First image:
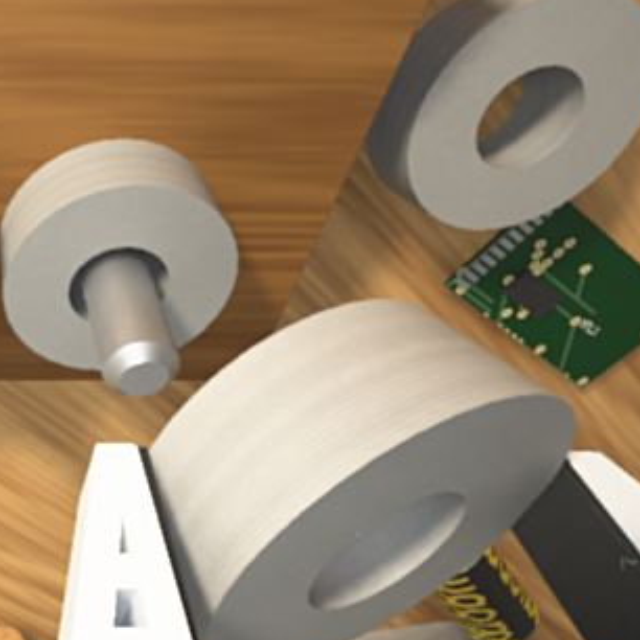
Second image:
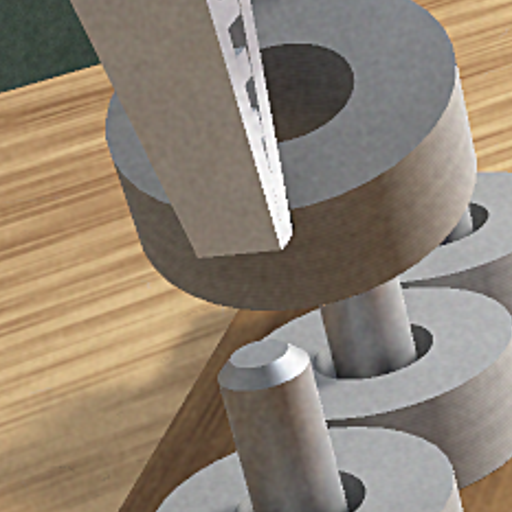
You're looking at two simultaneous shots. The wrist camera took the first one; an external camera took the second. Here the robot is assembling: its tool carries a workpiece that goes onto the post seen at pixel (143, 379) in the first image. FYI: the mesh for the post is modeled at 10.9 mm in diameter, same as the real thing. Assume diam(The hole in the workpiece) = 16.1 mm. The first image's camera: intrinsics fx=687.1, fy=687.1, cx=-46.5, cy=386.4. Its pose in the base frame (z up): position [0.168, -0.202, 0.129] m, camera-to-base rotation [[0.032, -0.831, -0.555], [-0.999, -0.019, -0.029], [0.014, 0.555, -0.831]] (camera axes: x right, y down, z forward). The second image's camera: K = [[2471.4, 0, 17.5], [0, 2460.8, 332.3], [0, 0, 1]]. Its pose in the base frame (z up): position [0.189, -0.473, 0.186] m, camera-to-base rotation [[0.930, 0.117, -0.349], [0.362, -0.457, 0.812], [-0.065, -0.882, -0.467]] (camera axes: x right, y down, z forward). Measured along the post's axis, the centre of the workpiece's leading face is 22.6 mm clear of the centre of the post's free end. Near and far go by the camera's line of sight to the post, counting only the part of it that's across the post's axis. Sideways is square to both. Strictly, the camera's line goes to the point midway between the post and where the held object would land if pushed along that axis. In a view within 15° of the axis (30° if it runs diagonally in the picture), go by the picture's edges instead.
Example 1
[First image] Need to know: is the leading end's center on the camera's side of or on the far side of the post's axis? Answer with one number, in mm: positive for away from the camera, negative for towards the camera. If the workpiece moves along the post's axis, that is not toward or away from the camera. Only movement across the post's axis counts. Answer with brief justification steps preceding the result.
The first image: leading end at (282, 449), post at (143, 379)
The second image: leading end at (304, 190), post at (259, 353)
Let g be the gap along the axis, d the offset away from the first image's camera, and s the offset to the right in the first image
s ≈ 12.3 mm
In the first image it looks 10.8 mm out along the axis: 0.74 g + 0.67 d - 0.05 s = 10.8
In the second image it looks 9.2 mm across the axis (right is positive): -1.0 d + 0.09 s = 9.2
Solving: g = 22.8 mm, d = -8.1 mm
Answer: -8.1

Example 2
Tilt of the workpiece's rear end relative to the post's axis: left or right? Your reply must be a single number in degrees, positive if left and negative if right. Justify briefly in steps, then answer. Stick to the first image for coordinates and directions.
Leading end at (282, 449)
10 mm back along its center line: (353, 521)
If it were straight, that would be at (318, 532)
The difference has a component of 38.4 px right
At about 11.62 px/mm, that's 38.4 / 11.62 = 3.3 mm
Its rear end leans asin(3.3 / 10) = 19° that way, so its leading end points left
Answer: -19
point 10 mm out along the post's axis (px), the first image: (159, 434)
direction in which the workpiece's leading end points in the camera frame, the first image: [-0.33, -0.62, 0.71]
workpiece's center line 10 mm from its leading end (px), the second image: (285, 121)
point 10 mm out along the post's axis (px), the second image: (238, 276)
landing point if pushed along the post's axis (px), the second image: (350, 373)
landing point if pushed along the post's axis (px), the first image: (221, 309)
